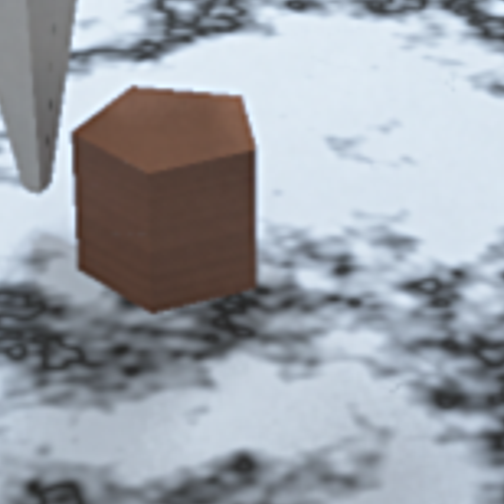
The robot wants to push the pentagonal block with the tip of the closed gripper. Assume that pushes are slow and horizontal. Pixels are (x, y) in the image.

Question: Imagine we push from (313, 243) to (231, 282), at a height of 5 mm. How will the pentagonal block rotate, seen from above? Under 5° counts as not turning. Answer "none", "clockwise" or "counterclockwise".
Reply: clockwise
